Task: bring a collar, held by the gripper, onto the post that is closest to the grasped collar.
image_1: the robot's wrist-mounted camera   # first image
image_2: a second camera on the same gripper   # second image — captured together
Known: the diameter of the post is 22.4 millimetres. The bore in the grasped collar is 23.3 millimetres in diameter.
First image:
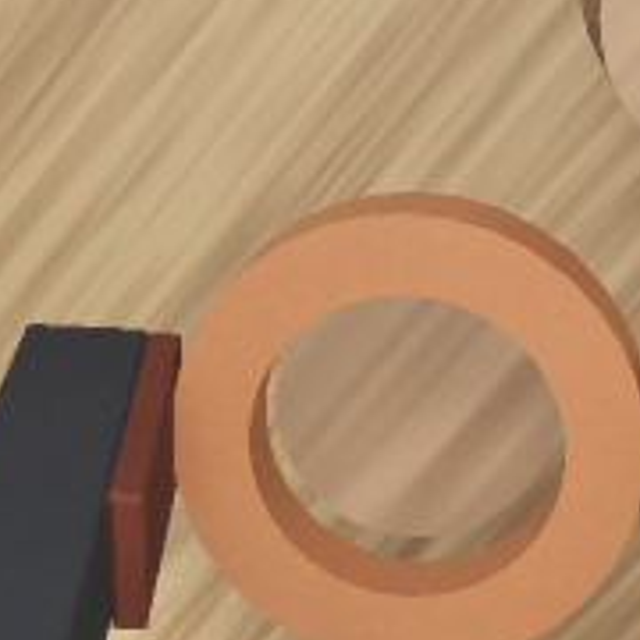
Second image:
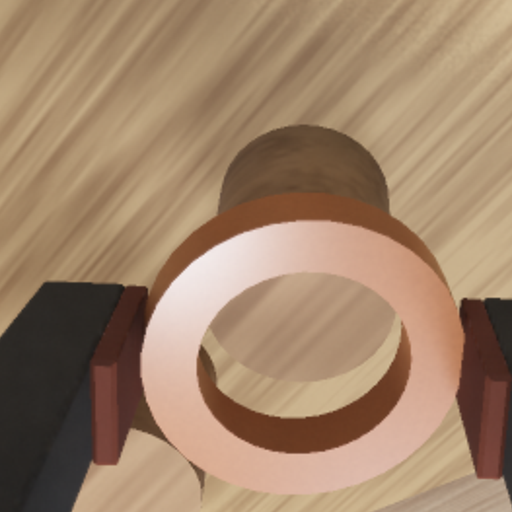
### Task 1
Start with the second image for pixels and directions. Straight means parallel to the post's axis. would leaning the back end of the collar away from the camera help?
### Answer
yes

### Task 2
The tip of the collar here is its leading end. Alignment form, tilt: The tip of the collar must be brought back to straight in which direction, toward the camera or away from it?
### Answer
The tip must be brought back 3° toward the camera.

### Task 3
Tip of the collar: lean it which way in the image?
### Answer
Right

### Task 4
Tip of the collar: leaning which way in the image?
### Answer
Left
